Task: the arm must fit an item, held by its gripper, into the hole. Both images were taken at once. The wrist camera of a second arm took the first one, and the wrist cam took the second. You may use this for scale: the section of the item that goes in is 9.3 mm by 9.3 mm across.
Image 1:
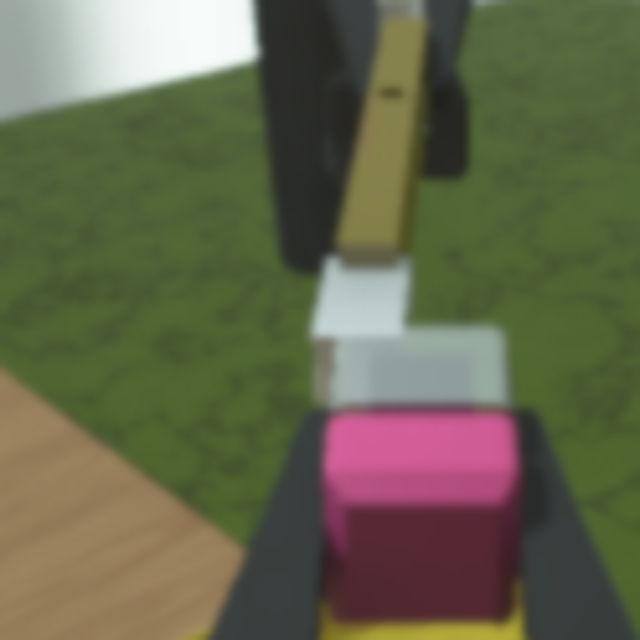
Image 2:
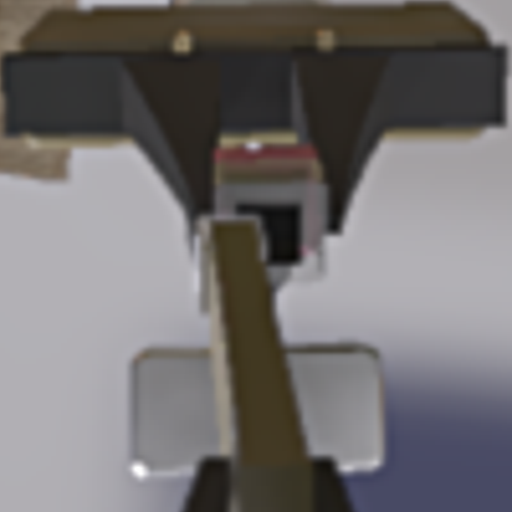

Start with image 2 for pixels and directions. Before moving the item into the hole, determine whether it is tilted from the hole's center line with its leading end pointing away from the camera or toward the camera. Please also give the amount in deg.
1° toward
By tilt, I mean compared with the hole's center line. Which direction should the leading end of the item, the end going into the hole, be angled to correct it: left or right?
right
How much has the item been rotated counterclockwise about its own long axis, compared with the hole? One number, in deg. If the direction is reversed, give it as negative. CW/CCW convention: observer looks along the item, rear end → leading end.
-1
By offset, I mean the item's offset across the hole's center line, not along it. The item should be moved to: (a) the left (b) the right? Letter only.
b
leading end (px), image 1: [358, 371]
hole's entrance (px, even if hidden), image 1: [420, 395]
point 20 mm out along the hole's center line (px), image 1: [420, 292]
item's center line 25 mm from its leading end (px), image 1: [377, 247]
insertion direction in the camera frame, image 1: [0.01, 0.33, -0.95]
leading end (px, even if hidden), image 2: [227, 246]
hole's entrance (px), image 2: [270, 234]
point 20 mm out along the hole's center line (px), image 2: [274, 277]
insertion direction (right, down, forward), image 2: [-0.05, -0.18, 0.98]
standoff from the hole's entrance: 3.0 mm
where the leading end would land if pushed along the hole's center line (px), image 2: [227, 240]
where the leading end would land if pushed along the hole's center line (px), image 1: [356, 388]
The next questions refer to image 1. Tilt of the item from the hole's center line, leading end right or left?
left
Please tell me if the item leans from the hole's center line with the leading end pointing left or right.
left
